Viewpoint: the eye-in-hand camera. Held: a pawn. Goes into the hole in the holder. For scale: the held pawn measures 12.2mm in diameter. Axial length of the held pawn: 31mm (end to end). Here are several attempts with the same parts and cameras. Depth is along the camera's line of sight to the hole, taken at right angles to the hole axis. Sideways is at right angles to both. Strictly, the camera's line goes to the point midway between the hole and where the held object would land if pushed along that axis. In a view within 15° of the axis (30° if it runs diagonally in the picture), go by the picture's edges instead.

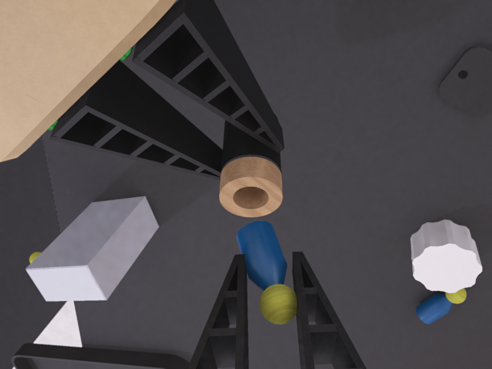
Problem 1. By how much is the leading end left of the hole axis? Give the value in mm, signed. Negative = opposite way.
-1.4
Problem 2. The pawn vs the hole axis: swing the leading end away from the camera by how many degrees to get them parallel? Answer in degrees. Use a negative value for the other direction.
-1
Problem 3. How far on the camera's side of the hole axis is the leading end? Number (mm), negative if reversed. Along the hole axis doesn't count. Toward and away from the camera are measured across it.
3.6
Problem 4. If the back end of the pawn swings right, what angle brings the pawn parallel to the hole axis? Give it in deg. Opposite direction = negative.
-16
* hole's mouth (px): [250, 198]
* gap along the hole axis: 16.9 mm

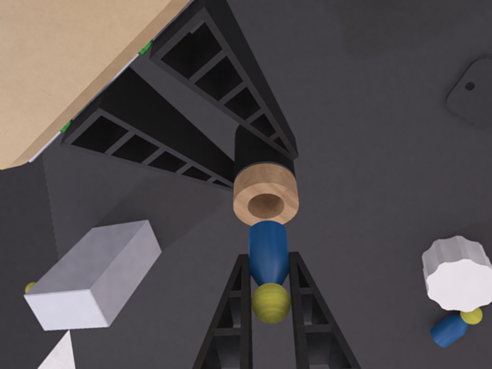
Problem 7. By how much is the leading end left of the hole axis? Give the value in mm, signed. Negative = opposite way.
0.0
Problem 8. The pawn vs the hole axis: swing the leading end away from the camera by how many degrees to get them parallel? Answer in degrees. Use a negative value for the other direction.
0
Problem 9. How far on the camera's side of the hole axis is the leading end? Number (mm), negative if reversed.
0.0
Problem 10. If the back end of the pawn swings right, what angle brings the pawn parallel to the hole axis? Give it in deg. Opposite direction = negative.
0
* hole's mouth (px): [266, 206]
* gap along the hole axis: 11.2 mm

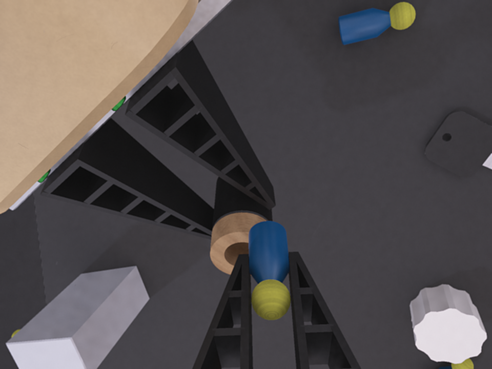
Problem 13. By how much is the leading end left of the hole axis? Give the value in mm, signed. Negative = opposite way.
-8.4
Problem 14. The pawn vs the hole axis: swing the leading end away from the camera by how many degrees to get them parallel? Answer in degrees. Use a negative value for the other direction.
0
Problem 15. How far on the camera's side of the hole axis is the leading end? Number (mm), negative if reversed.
11.8
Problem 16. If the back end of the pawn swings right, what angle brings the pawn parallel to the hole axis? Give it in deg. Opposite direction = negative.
0
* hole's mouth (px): [242, 255]
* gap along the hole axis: 1.8 mm

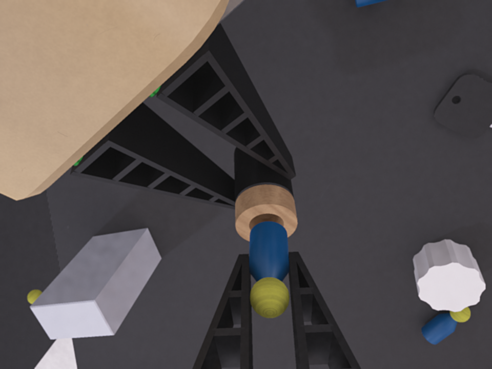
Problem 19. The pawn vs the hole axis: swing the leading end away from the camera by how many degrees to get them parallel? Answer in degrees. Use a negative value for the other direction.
-10
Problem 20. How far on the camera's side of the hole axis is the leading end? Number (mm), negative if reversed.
9.6
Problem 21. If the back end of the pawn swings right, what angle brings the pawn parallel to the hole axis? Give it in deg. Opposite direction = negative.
3
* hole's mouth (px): [266, 225]
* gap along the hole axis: 12.0 mm

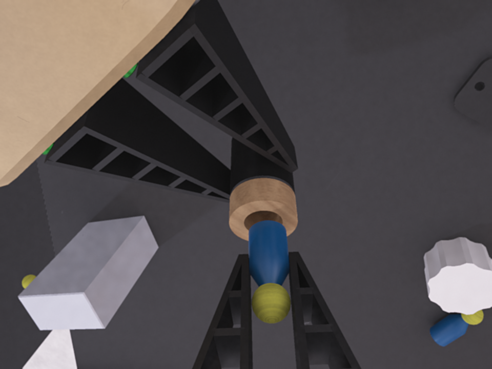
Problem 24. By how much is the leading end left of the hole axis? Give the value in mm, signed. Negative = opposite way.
-1.2
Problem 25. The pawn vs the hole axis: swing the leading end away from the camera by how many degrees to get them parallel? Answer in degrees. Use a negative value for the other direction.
-3
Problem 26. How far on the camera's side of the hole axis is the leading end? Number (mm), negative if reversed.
-1.1
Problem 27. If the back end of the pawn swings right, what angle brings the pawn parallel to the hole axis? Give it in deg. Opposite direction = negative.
0
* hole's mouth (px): [263, 222]
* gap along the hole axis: 2.9 mm

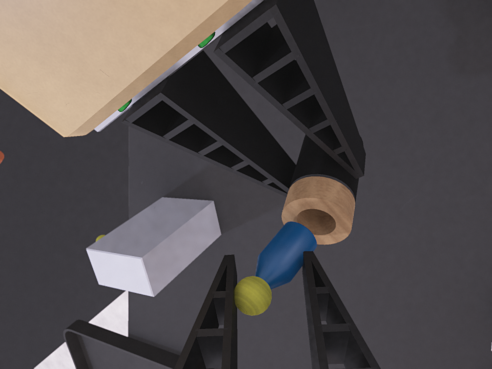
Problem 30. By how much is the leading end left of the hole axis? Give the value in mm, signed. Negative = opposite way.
3.6
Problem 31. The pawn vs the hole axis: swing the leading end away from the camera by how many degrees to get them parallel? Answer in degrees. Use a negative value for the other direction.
4
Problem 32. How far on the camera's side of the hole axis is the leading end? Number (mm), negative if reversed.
-2.5
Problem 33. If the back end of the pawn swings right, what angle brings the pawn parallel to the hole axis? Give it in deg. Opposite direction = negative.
21
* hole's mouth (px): [315, 222]
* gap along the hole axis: 4.4 mm

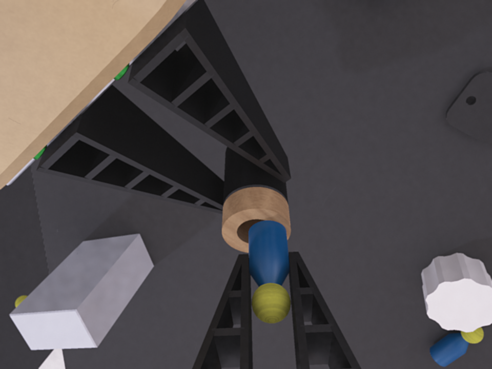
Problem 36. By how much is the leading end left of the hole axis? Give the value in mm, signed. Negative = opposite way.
-3.5
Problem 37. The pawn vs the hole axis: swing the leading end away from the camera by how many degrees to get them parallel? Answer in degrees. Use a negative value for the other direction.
0
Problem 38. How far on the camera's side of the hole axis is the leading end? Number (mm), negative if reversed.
0.1
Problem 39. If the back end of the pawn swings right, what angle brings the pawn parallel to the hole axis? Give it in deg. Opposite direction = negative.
0
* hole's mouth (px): [256, 232]
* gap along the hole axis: 0.1 mm

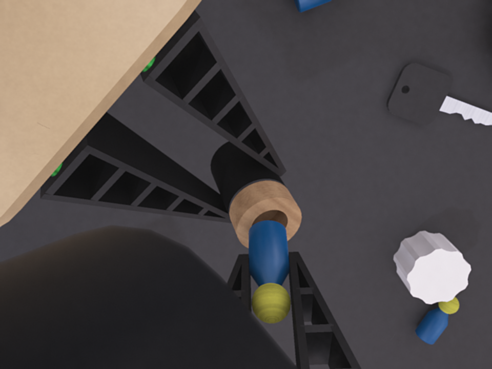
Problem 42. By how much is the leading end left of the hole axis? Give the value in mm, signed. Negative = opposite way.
1.7
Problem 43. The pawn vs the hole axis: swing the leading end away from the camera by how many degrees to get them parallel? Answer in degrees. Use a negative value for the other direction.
2
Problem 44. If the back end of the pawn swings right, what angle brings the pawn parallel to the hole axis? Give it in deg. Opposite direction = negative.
18
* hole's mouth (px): [269, 225]
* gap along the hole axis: 2.3 mm
